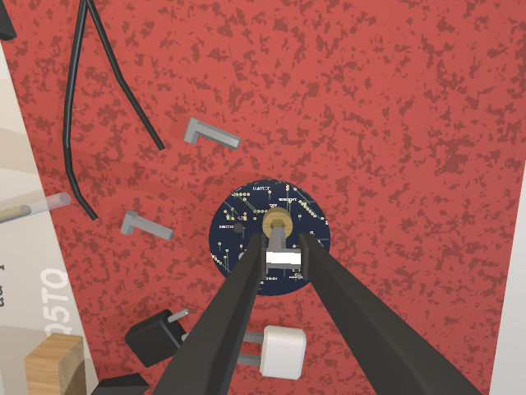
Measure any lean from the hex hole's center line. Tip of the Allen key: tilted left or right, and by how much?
Right by 3°
